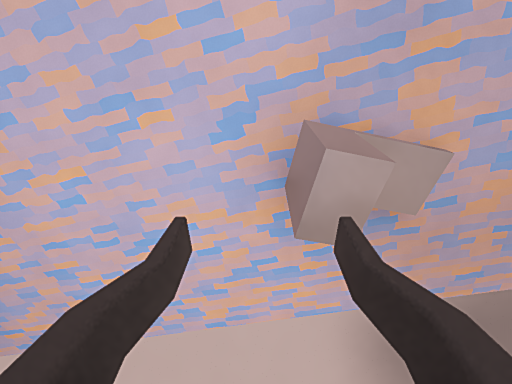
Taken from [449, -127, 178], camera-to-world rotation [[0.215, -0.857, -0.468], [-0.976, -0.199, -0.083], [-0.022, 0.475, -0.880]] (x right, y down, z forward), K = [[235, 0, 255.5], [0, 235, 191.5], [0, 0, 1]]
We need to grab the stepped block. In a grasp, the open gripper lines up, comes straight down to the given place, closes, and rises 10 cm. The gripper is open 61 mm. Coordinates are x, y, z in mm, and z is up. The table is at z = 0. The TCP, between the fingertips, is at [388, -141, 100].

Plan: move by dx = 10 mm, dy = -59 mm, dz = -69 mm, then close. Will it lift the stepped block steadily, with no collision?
No.
